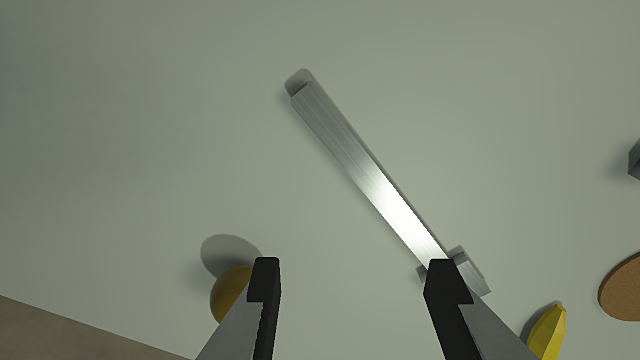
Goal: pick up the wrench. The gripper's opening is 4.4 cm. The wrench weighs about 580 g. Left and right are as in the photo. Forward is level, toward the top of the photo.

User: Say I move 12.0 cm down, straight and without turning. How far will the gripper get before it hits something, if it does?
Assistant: All the way
